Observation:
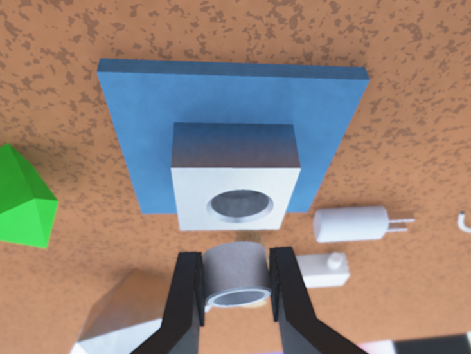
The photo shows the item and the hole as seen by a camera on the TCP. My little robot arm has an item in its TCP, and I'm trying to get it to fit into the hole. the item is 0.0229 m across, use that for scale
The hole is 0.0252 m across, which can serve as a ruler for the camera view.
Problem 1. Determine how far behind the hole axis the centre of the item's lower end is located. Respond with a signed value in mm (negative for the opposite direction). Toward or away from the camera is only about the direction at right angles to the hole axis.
-12.4
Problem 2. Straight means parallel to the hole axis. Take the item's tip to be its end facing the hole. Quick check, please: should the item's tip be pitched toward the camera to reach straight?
No
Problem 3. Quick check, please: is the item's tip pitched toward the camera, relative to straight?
Yes
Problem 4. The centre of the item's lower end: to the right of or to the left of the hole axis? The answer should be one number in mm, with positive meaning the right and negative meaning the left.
-3.5
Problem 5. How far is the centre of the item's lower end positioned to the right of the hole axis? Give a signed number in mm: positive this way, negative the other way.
-3.5
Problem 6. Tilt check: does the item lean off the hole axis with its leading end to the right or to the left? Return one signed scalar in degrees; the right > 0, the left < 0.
-4.5
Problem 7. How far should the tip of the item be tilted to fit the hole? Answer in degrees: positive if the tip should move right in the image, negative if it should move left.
+4.5°
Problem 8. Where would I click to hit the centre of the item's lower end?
(233, 254)
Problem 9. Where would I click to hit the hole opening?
(240, 207)
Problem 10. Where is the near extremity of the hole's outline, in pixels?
(239, 192)
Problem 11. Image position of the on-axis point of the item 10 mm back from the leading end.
(237, 281)
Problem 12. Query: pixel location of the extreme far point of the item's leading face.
(234, 264)
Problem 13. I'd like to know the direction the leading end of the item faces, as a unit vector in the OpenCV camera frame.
[-0.14, -0.86, 0.49]
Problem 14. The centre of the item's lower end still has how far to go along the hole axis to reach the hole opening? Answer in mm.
26.2 mm
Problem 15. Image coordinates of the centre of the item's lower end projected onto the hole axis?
(243, 265)
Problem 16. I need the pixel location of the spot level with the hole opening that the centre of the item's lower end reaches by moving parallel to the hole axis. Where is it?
(230, 192)
